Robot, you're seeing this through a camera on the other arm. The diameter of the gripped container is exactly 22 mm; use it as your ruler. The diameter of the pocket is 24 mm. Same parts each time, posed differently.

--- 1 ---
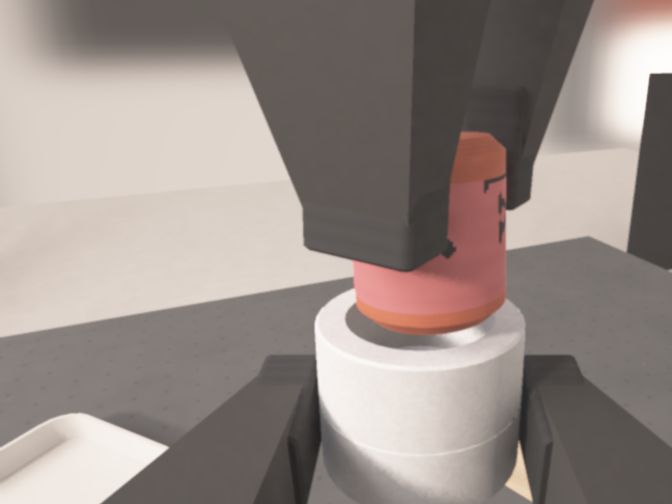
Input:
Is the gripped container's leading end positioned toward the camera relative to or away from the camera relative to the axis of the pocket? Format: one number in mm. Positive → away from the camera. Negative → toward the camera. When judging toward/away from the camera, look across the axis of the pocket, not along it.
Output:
-4.9
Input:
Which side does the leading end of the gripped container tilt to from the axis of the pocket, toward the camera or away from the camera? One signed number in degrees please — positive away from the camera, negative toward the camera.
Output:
-1
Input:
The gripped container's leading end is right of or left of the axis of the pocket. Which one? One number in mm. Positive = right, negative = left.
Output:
1.7
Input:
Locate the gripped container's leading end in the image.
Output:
(431, 308)
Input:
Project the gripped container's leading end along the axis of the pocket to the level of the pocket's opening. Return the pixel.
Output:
(431, 327)

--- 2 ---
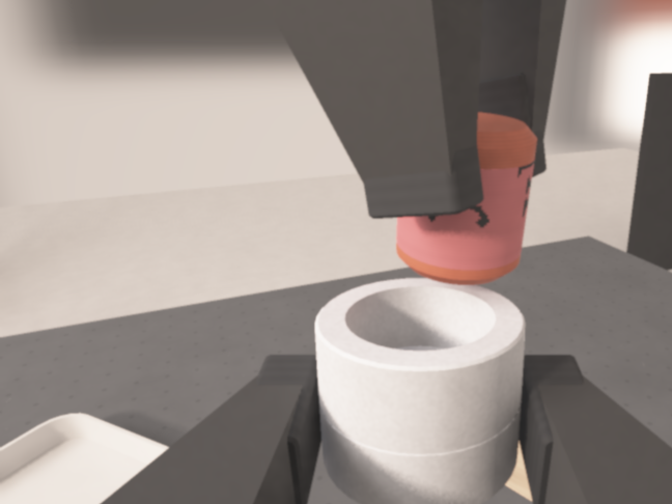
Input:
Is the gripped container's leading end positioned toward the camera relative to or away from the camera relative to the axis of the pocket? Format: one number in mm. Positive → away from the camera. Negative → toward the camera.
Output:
12.4
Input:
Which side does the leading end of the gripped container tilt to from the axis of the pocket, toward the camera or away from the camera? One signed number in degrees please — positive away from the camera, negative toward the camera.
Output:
7
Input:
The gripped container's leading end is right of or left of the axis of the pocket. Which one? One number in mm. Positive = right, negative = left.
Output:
6.1
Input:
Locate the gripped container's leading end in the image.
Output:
(456, 261)
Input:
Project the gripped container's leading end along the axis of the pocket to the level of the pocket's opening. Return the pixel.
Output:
(456, 286)

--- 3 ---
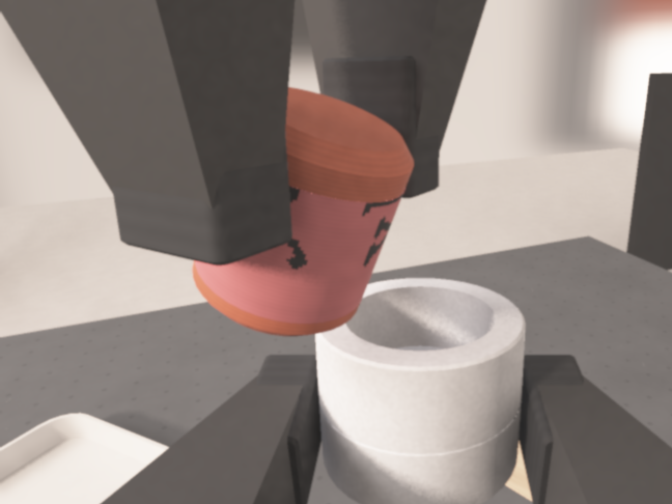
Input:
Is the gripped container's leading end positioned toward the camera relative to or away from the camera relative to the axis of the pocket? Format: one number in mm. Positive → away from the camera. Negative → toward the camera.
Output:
-8.3
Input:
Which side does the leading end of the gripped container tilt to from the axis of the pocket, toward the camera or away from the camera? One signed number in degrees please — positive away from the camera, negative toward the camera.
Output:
13
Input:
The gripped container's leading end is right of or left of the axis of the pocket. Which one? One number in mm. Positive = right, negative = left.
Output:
-20.6
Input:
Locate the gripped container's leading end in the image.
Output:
(277, 291)
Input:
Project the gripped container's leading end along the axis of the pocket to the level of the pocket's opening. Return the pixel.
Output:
(281, 347)

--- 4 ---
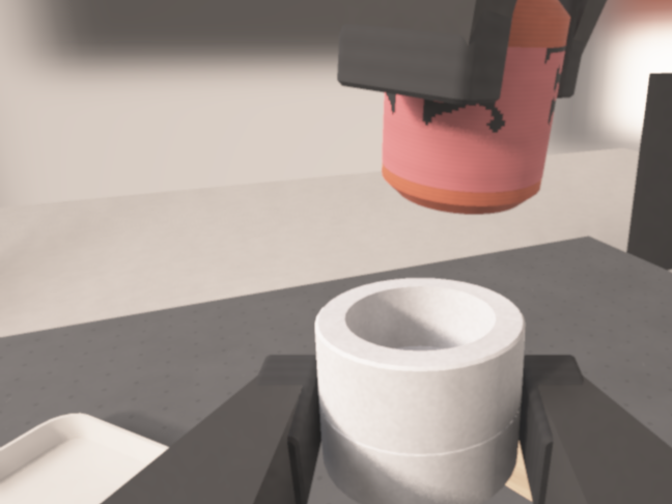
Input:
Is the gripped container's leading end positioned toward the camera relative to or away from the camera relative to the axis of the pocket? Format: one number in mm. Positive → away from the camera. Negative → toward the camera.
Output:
-4.3
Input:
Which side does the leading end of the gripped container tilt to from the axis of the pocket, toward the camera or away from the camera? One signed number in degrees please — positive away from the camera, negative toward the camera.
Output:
10
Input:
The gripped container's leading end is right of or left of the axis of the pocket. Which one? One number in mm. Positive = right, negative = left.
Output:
5.7
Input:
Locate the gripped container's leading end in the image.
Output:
(459, 188)
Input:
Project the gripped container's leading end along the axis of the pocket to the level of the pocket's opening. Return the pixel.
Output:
(456, 326)

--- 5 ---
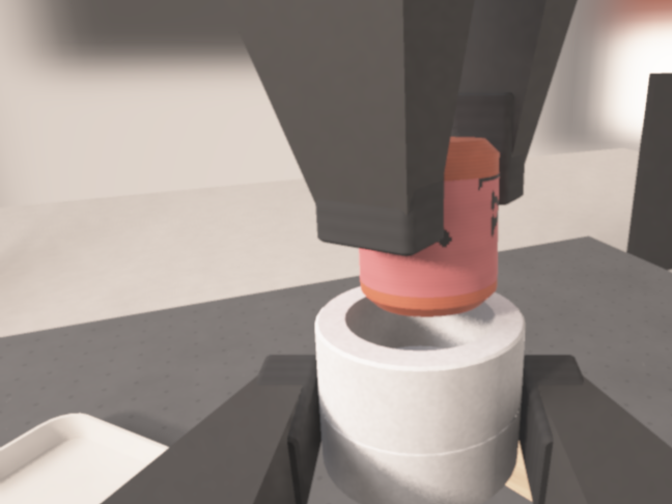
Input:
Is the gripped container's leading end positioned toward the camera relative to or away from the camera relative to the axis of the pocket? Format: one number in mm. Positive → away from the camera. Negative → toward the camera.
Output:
2.6
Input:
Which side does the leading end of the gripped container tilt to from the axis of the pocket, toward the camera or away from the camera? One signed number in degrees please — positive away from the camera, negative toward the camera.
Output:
-3
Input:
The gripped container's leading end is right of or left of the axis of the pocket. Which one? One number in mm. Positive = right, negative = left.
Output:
1.4
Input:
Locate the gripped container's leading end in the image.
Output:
(428, 296)
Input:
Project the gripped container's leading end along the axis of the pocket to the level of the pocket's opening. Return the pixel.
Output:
(428, 307)
